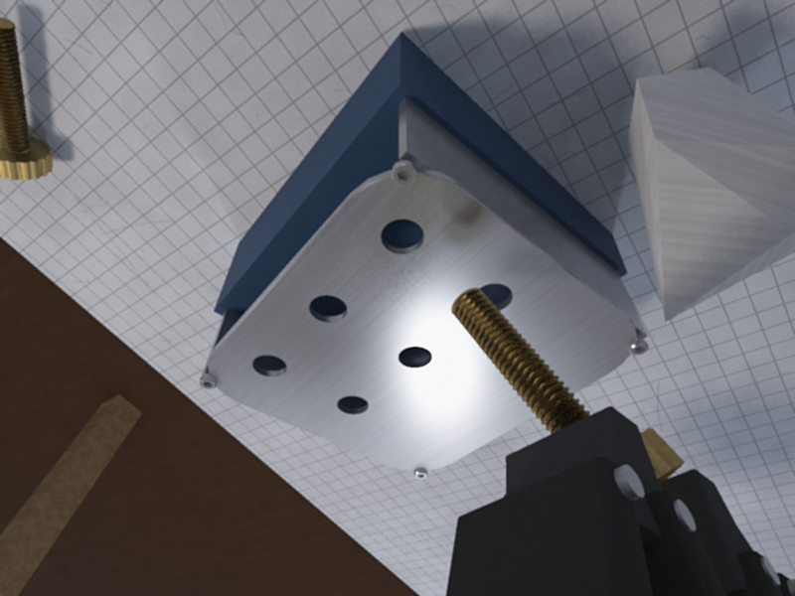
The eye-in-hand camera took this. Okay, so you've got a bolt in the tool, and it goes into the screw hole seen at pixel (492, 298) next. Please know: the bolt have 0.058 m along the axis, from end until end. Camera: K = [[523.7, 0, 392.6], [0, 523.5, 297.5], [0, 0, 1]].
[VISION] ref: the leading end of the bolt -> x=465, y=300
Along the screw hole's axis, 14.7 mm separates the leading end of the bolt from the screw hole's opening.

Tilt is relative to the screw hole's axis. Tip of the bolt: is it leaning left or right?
Left.

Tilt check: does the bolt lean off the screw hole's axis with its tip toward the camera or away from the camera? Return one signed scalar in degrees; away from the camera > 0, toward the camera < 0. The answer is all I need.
-15

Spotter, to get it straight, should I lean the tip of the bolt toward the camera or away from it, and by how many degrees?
Away from the camera, 15°

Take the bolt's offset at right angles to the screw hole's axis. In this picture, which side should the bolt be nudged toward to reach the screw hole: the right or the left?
It should be nudged toward the right.

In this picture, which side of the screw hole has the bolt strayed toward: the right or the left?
It has strayed toward the left.

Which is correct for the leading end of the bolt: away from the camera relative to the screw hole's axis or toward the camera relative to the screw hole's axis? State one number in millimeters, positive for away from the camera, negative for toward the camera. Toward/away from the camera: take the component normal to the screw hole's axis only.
-15

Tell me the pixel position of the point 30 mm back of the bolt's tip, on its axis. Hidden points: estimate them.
x=541, y=390

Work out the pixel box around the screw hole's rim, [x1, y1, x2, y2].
[473, 283, 512, 312]

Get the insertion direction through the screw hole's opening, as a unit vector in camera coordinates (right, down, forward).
[0.01, -0.68, 0.73]

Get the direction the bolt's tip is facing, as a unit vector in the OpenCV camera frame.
[-0.50, -0.67, 0.55]

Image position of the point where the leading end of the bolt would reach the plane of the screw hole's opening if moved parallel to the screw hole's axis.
x=460, y=264
